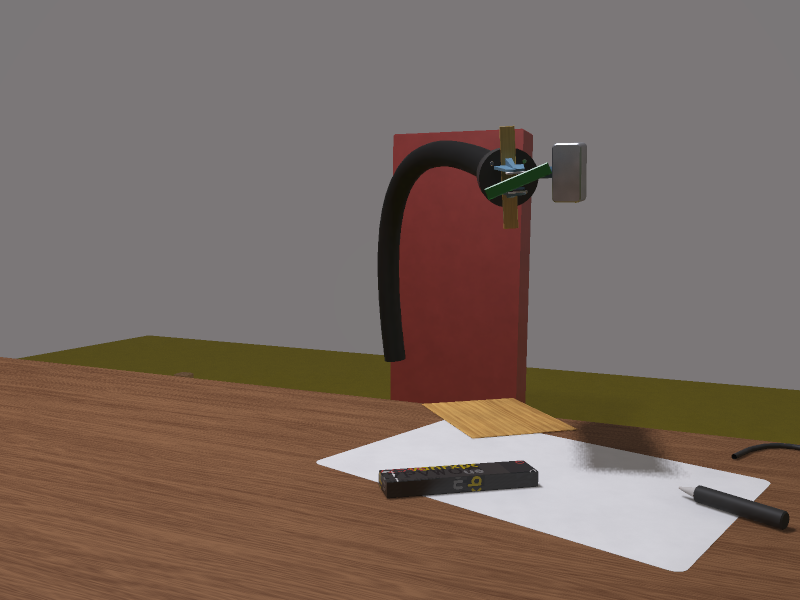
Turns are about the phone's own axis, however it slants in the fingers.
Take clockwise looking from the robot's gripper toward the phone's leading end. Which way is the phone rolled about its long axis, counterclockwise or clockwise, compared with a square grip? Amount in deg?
20° clockwise
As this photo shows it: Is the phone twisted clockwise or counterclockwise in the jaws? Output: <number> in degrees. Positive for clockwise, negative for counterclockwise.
-20
